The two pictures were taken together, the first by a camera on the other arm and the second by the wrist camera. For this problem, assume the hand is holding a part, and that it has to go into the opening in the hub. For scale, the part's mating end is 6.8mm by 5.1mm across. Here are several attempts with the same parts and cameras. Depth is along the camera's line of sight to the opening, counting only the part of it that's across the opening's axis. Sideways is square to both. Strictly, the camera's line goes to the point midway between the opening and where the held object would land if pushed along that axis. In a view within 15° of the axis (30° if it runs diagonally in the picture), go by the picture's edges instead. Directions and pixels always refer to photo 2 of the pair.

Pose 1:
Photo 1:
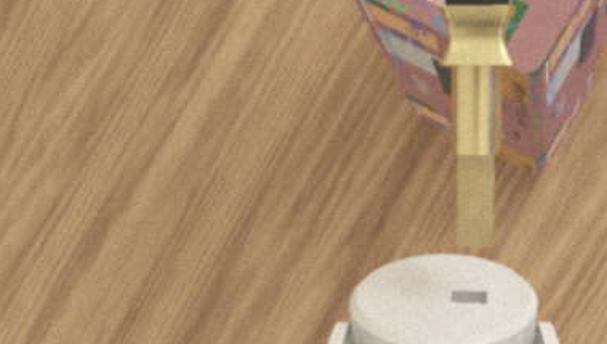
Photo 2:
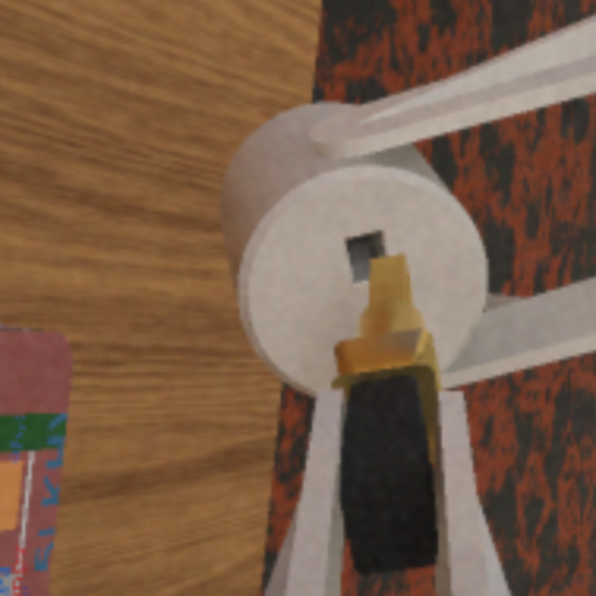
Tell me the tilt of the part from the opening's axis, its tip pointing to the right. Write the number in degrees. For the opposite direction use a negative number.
11
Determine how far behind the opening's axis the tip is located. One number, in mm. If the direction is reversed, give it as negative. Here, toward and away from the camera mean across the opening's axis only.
-0.7
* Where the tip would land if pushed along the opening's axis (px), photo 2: (377, 248)
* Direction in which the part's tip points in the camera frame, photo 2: [-0.01, -0.45, 0.89]
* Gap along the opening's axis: 12.7 mm

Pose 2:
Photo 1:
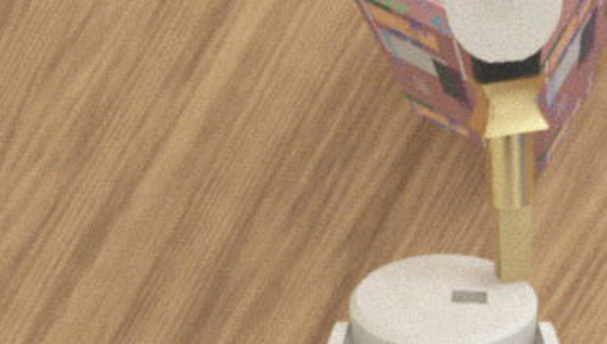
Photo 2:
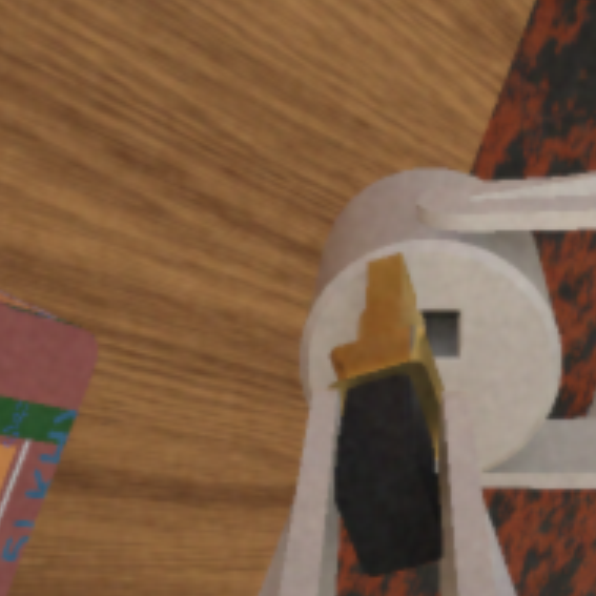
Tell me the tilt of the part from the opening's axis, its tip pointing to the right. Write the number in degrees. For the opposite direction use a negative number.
-1
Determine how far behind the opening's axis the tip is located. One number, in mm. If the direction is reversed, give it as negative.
-9.3
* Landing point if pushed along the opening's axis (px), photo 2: (392, 274)
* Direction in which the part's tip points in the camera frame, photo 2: [-0.01, -0.45, 0.89]
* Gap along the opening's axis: 1.0 mm

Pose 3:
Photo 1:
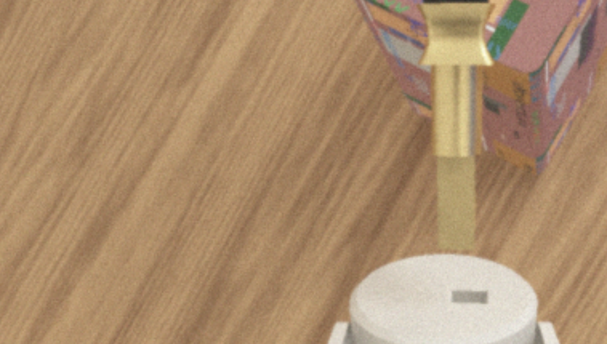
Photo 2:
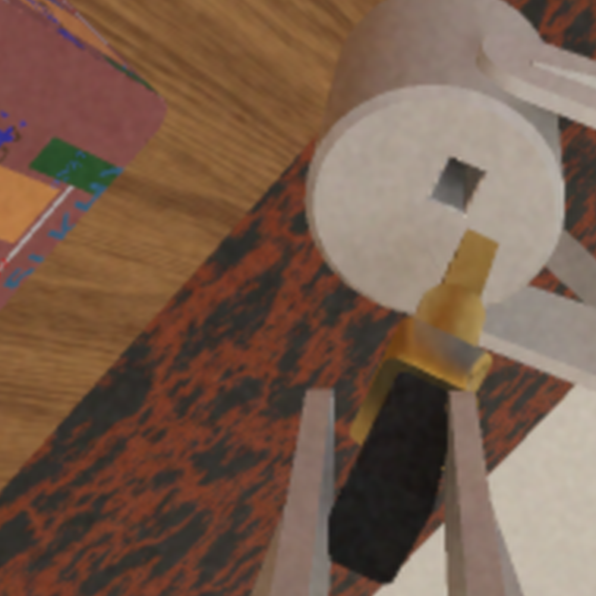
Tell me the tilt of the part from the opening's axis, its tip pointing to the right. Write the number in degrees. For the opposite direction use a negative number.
9
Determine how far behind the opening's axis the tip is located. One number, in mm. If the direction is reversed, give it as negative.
3.8
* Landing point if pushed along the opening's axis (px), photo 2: (475, 209)
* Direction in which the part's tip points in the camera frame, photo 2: [0.20, -0.52, 0.83]
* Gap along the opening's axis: 13.3 mm
